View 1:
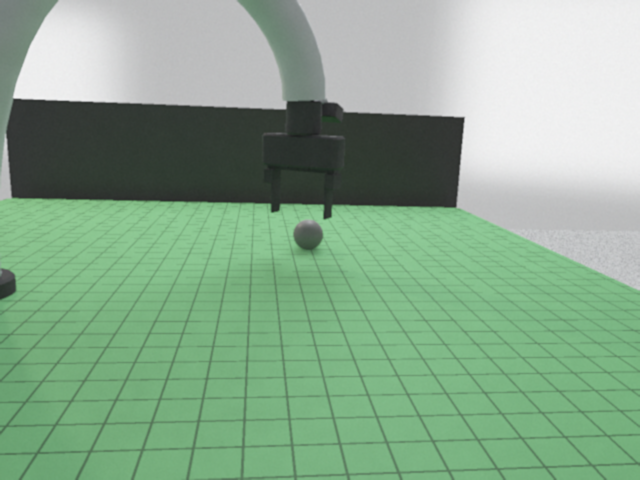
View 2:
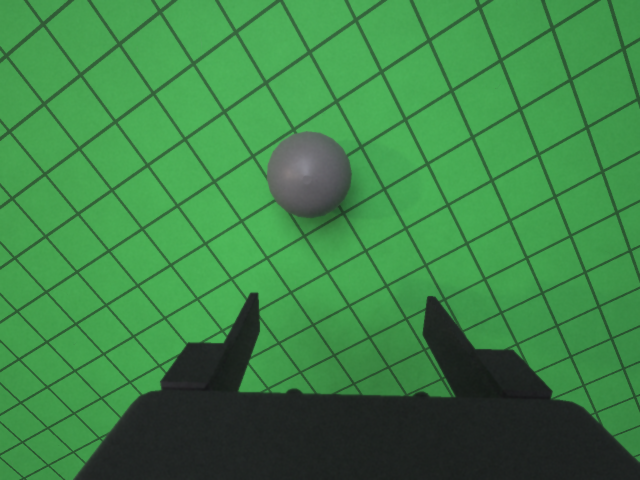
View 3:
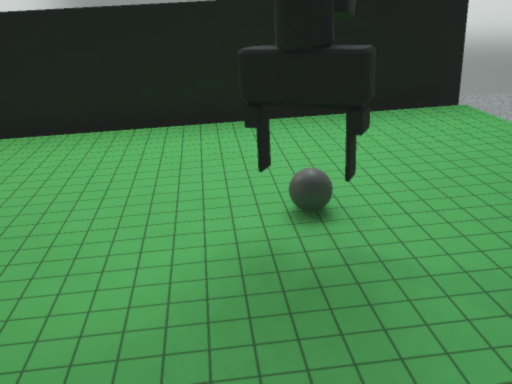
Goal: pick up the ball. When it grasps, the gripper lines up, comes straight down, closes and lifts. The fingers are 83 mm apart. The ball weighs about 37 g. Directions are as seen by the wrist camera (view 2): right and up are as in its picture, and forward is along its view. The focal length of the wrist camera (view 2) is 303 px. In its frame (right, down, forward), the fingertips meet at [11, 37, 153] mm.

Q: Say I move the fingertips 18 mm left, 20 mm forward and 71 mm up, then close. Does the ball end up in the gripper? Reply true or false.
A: true

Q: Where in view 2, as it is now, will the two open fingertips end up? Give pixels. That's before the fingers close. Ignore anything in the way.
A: [234, 179] and [379, 181]
